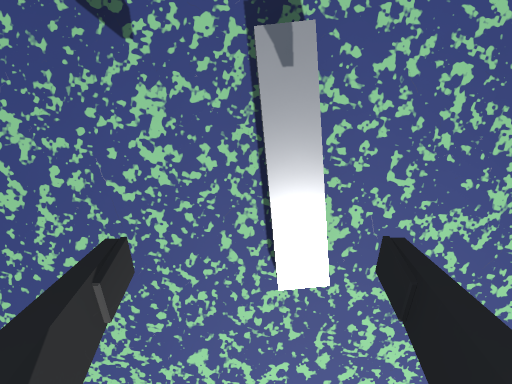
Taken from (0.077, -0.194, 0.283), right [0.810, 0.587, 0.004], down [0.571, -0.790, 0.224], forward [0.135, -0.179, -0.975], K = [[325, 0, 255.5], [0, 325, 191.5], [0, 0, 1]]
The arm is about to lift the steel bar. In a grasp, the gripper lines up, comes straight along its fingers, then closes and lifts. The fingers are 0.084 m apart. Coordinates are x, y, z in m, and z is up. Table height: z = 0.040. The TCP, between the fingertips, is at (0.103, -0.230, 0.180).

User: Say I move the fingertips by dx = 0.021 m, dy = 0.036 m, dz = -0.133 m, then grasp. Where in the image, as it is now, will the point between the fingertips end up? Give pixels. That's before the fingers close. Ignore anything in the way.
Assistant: (307, 157)

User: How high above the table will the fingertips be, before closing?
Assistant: 0.007 m

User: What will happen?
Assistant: It's held firmly, and lifts cleanly.
